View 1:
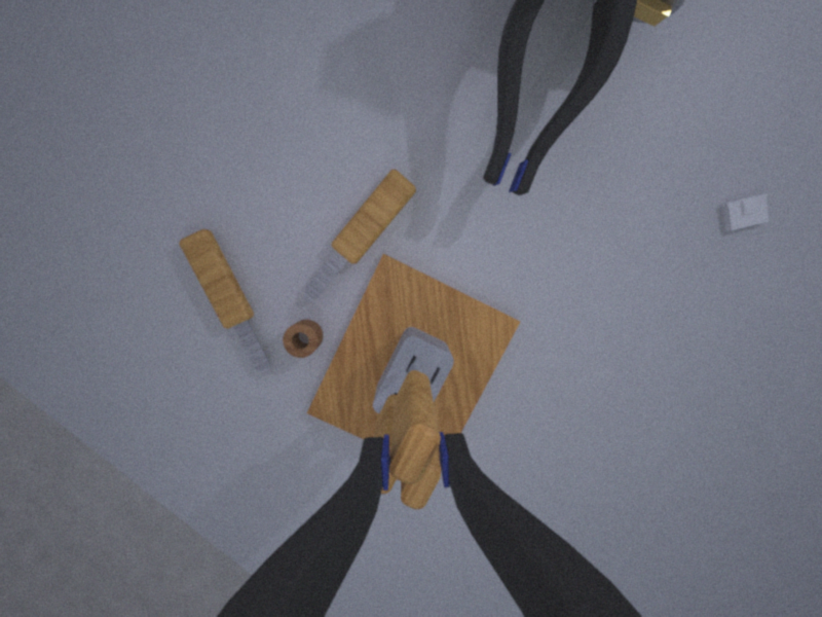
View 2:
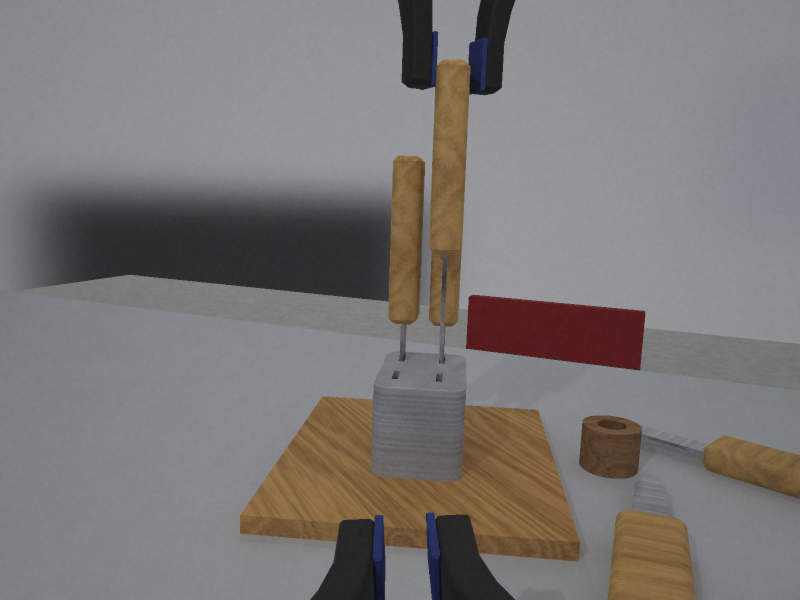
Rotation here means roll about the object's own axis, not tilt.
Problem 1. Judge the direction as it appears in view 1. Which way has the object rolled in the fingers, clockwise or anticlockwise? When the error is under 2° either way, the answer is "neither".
Clockwise
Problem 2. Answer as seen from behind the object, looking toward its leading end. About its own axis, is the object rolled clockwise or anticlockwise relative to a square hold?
Clockwise
